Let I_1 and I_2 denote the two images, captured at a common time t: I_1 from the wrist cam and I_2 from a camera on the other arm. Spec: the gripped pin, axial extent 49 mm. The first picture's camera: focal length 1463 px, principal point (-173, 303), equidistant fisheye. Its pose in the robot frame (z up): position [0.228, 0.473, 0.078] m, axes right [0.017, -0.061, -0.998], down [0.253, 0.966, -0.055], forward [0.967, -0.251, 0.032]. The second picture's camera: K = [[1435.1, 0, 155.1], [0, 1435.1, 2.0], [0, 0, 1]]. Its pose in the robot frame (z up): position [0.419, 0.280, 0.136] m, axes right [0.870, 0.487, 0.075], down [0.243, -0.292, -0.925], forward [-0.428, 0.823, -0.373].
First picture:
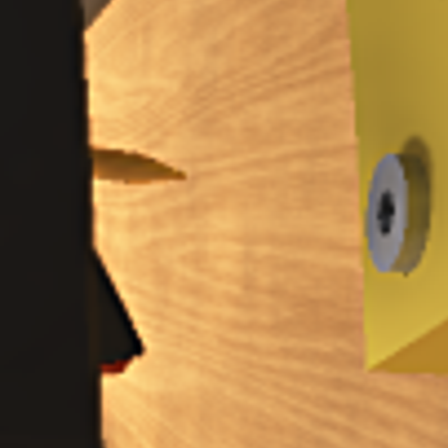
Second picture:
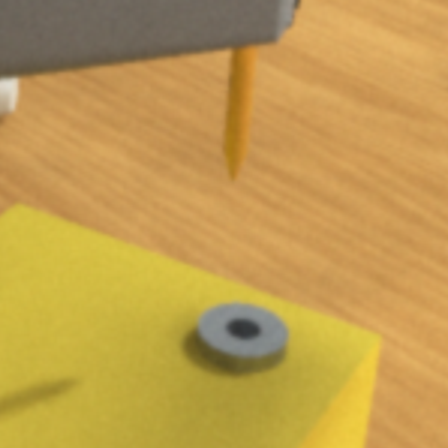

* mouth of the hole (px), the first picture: (385, 212)
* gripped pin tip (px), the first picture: (186, 176)
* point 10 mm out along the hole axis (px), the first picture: (290, 205)
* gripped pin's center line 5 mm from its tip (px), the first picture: (134, 168)
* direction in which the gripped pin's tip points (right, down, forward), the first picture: [0.99, 0.15, -0.08]
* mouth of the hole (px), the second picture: (243, 328)
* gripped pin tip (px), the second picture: (232, 181)
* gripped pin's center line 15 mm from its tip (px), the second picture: (241, 77)
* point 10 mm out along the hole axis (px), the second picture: (250, 262)
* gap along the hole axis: 21.2 mm
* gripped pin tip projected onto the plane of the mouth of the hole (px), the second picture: (217, 324)
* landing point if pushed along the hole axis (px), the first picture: (396, 191)
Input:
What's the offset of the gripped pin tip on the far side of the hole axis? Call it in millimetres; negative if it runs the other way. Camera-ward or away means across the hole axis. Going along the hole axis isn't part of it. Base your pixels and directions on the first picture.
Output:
-2.6
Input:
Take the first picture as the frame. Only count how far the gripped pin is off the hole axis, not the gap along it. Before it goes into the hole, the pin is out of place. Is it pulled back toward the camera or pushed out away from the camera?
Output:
Pulled back
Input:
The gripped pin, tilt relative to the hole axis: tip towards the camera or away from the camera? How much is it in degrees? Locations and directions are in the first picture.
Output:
towards, 3 degrees
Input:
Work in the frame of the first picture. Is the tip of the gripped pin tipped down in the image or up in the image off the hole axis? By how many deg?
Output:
down, 5 degrees
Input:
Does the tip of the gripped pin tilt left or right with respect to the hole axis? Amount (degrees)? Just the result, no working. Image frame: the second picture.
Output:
right, 1 degree
